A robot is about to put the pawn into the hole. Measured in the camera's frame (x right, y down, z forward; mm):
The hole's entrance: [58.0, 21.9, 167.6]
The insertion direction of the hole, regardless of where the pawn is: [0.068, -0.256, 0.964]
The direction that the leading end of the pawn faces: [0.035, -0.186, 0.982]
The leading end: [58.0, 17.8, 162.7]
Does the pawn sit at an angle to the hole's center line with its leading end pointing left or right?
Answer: Left
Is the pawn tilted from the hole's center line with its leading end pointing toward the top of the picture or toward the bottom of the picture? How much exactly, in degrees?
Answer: 4 deg down
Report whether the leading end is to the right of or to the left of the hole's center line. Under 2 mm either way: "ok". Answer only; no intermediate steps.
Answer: ok
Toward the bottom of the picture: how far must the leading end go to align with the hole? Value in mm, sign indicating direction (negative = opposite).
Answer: 5.2
